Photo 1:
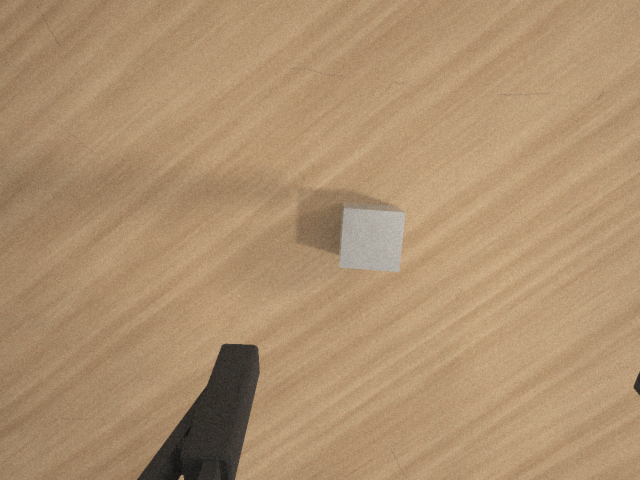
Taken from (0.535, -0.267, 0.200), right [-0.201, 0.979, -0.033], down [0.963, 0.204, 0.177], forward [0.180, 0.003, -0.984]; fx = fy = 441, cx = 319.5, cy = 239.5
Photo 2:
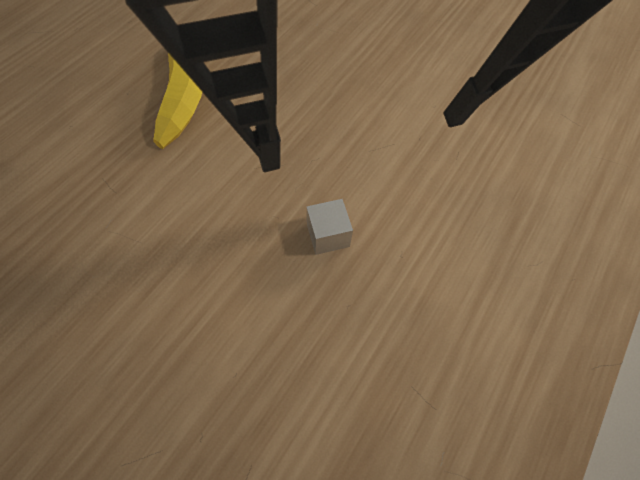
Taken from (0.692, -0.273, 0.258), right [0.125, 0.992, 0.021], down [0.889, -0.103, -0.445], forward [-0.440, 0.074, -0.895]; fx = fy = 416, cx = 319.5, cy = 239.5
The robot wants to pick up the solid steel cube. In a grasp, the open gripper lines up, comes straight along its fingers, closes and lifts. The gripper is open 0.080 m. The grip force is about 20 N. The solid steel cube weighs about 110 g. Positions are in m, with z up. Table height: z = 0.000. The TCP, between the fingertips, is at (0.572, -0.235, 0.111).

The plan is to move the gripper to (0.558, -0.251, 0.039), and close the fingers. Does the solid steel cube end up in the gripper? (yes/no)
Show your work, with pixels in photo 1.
Open fingertips: (257, 228) and (474, 234)
Their height above the table: 0.039 m
Way in: clear.
Between the pads: nothing. They close 0.014 m short of it.
Answer: no

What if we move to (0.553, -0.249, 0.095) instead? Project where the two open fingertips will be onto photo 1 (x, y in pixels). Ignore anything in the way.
(227, 245) and (561, 255)

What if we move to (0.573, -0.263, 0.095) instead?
(159, 310) and (479, 321)

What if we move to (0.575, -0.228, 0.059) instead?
(303, 299) and (546, 307)
